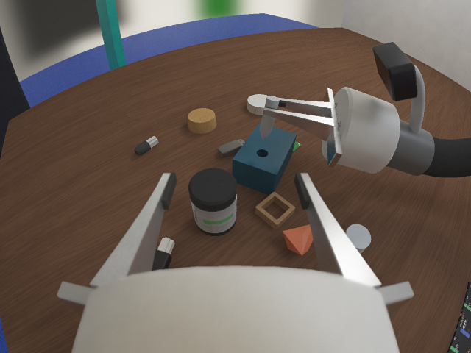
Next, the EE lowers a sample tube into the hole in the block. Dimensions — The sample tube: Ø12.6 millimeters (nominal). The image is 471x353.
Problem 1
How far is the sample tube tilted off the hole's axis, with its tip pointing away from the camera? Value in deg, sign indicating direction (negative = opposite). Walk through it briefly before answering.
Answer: Tip at (263, 138)
30 mm back along its center line: (269, 114)
If it were straight, that would be at (265, 115)
The difference has a component of 1.8 px further from the camera
At about 0.53 px/mm, that's 1.8 / 0.53 = 3.4 mm
Its top leans asin(3.4 / 30) = 7° that way, so its tip points nearer to the camera
So: -7
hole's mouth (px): (262, 153)
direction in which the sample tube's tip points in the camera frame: [-0.14, 0.74, 0.66]
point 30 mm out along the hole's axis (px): (264, 131)
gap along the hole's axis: 19.8 mm
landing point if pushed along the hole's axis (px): (261, 152)
